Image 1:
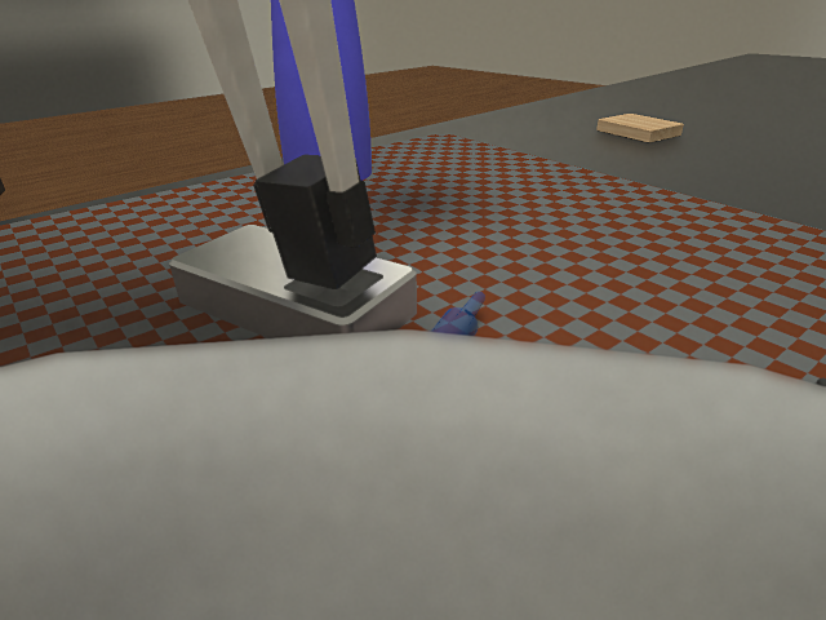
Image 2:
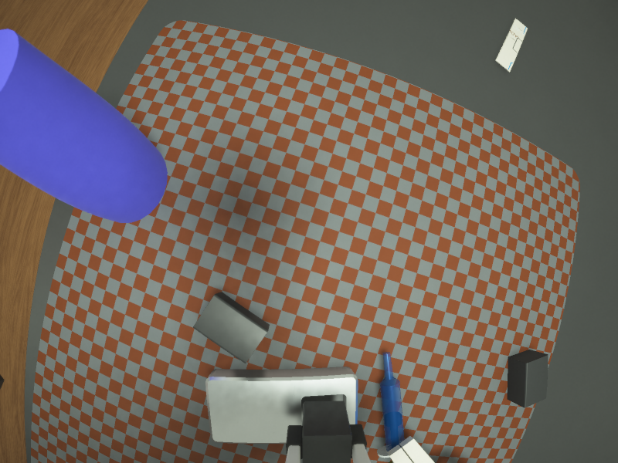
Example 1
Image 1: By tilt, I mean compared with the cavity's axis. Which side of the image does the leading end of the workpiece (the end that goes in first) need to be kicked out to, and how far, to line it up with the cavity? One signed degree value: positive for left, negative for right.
8°
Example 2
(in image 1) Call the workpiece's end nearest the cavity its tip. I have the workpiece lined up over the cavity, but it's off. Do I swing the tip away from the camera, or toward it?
Toward the camera.
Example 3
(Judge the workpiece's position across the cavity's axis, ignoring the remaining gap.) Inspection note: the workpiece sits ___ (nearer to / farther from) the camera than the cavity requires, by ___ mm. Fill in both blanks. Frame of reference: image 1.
Farther from, 1.0 mm
